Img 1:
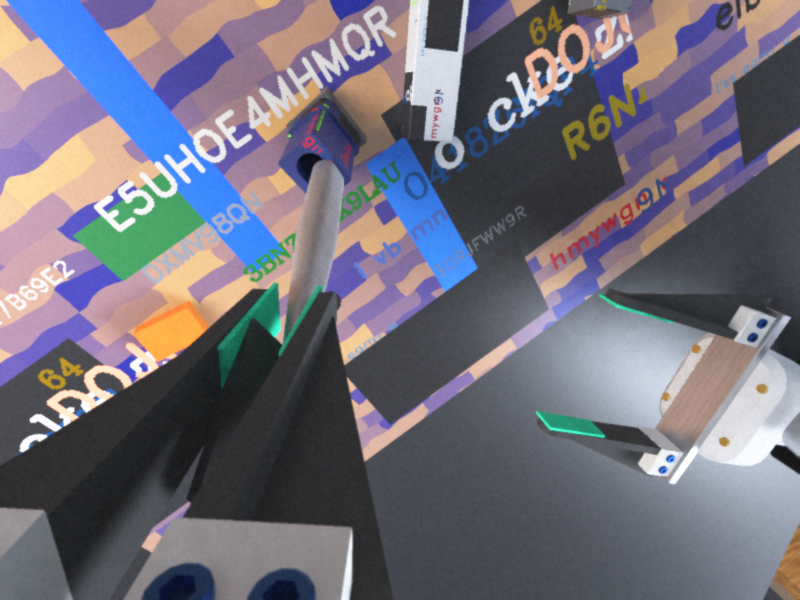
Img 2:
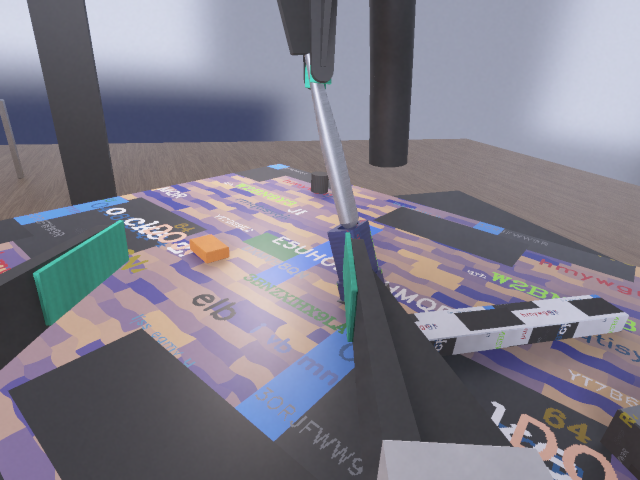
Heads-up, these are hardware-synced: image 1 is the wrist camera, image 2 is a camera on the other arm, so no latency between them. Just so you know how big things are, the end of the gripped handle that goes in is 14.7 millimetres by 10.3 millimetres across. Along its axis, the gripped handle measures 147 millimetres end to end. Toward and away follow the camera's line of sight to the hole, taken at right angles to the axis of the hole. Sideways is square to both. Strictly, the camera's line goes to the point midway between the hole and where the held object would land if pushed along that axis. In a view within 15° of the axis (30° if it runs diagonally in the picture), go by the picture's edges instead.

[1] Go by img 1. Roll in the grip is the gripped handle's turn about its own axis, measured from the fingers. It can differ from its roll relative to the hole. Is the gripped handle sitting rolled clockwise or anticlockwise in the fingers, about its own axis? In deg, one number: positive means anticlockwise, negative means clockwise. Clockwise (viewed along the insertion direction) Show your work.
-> Across its leading end, its midline runs from (323, 176) to (335, 169)
Square in the fingers, that would run from (321, 172) to (336, 173)
So it's rolled about 32° anticlockwise
Final answer: 32
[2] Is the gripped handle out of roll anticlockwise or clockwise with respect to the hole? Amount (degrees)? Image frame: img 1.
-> Clockwise, 7°
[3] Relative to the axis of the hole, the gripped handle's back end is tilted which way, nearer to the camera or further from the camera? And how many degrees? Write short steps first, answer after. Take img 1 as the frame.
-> If it were straight, the gripped handle would be seen about 23° from end-on
It's seen about 24° from end-on
Its back end leans 24 - 23 = 1° further from the camera, so its leading end points nearer to the camera
Final answer: Further, 1°
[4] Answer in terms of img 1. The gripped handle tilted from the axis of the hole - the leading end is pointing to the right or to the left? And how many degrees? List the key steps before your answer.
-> Leading end at (329, 172)
50 mm back along its center line: (317, 234)
If it were straight, that would be at (315, 231)
The difference has a component of 3.0 px to the right
At about 3.1 px/mm, that's 3.0 / 3.1 = 1.0 mm
Its back end leans asin(1.0 / 50) = 1° that way, so its leading end points to the left
Final answer: Left, 1°
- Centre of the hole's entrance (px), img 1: (315, 171)
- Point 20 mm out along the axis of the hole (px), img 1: (309, 191)
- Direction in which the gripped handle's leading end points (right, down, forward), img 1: [-0.05, -0.63, 0.78]
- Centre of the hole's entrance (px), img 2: (347, 225)
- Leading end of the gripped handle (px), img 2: (350, 226)
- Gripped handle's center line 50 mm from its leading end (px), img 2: (332, 150)
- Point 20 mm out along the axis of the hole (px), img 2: (341, 196)
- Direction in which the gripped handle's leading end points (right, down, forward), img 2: [0.25, 0.94, 0.25]
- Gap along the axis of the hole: 0.5 mm
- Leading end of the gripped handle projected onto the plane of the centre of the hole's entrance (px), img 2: (350, 226)
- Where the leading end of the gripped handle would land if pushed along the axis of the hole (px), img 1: (329, 172)
